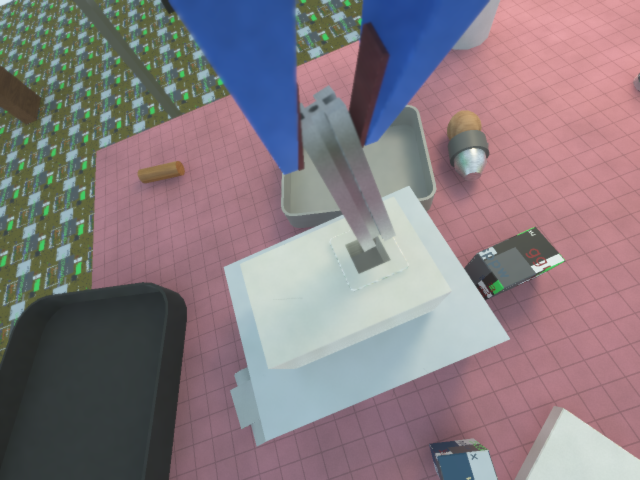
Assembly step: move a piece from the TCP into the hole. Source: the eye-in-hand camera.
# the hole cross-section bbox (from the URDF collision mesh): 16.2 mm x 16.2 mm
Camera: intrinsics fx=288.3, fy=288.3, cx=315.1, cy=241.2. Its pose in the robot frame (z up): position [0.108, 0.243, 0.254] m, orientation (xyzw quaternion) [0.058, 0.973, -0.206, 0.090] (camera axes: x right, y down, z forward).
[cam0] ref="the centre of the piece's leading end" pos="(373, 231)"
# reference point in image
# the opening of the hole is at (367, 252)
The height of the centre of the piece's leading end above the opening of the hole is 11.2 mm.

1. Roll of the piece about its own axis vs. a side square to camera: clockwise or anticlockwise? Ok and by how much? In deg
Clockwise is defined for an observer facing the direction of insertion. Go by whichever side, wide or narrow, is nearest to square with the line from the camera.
3° anticlockwise
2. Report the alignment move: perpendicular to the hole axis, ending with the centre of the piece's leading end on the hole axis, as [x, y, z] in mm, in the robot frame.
[3.8, 4.9, 0.0]
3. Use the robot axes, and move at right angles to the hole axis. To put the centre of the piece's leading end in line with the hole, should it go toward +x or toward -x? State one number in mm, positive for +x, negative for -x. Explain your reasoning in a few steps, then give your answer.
Move to the right ≈ -3.4 mm, along [-1.00, 0.08, 0.00]
Move further from the camera ≈ -5.2 mm, along [-0.08, -1.00, 0.00]
x: -3.4 × -1.0 + -5.2 × -0.08 = 3.8 mm
So: 3.8
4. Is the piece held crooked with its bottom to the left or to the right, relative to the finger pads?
right
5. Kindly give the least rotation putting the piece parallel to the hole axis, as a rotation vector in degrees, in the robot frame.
[-12, -13, 0]
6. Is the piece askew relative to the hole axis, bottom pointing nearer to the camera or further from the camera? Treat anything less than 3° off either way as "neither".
nearer
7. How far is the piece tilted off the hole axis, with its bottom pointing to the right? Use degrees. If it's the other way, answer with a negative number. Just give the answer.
14
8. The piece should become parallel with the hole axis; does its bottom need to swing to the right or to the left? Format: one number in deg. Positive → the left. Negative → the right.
14
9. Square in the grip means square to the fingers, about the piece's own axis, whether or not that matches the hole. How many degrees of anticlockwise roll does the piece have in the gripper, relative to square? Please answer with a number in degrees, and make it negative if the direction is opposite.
-4
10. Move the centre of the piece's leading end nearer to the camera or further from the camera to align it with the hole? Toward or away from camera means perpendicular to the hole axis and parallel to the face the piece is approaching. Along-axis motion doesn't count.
nearer
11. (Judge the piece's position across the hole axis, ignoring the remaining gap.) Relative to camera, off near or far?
Far
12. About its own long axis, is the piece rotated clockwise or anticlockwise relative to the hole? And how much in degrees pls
0°
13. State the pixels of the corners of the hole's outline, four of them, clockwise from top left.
(344, 244), (375, 231), (390, 260), (358, 274)
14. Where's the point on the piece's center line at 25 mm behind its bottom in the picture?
(355, 195)
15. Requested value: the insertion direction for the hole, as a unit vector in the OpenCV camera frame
[0.20, 0.39, 0.90]
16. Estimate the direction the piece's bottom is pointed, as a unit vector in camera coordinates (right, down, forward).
[0.42, 0.53, 0.74]
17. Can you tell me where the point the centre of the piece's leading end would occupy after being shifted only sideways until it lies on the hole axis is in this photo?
(366, 243)
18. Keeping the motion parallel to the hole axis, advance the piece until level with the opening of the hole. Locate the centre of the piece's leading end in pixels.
(373, 241)
